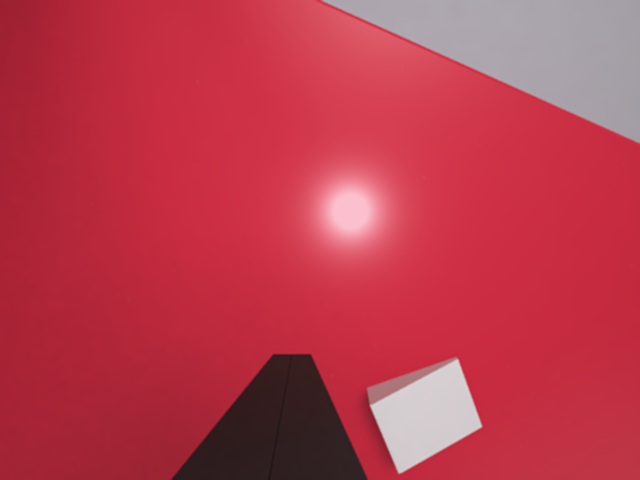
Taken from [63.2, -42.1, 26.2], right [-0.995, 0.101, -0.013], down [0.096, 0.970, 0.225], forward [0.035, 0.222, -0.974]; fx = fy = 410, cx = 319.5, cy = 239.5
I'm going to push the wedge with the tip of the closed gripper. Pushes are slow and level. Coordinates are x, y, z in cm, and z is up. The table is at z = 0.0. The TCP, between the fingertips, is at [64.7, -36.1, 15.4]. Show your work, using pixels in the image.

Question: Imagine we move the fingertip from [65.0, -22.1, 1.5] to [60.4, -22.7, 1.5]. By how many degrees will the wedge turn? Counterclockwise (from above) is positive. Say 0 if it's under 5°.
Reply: Center of mass: [415, 416]
Path: [327, 441] to [392, 428]
The line of the push goes through the center of mass.
That leaves almost no lever to turn it.
Answer: 0
